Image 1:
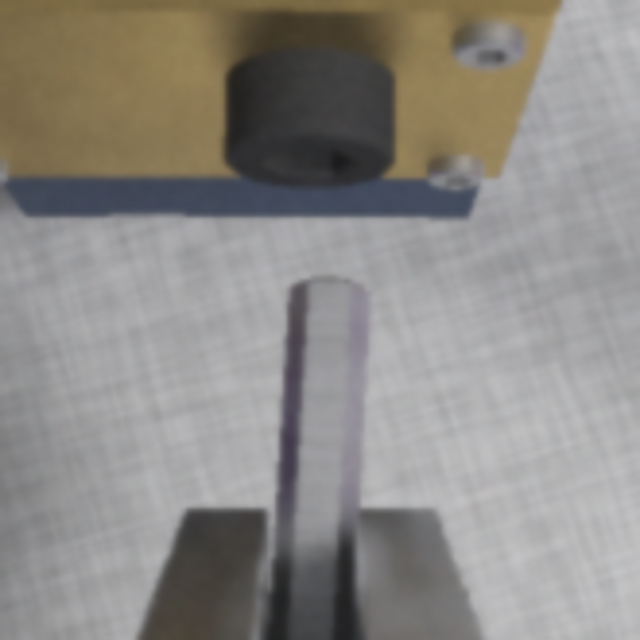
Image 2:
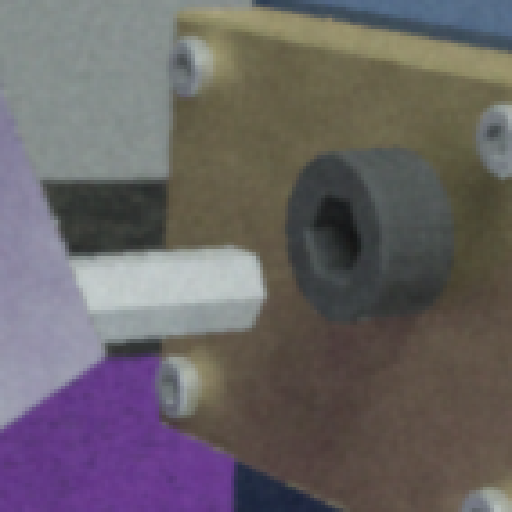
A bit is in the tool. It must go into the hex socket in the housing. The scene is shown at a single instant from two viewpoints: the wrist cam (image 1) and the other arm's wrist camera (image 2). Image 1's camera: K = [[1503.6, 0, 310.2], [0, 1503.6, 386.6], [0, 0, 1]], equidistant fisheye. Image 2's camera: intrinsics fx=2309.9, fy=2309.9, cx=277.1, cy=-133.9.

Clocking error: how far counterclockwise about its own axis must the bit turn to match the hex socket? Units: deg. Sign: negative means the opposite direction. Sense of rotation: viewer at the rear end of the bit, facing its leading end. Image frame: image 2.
0.5

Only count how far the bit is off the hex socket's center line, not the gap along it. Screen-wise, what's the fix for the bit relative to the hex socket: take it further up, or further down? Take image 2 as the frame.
Take it further up on the screen.

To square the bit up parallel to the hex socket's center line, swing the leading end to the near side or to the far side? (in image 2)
Far side

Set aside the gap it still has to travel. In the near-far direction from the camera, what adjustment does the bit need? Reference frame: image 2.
Move it farther from the camera.

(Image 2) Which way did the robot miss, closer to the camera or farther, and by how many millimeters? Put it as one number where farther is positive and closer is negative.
-1.1 mm
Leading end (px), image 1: (330, 285)
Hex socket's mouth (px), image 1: (309, 163)
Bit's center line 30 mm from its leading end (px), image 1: (311, 622)
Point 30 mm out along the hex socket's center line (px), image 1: (305, 499)
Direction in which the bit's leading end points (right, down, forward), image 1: [0.06, -0.98, 0.19]
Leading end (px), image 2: (246, 287)
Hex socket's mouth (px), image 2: (331, 237)
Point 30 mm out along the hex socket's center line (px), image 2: (41, 265)
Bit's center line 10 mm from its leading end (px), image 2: (146, 295)
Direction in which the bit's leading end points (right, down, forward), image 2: [0.85, 0.03, 0.53]
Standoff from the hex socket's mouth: 10.5 mm
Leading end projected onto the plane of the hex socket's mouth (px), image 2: (342, 276)
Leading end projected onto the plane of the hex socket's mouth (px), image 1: (330, 175)
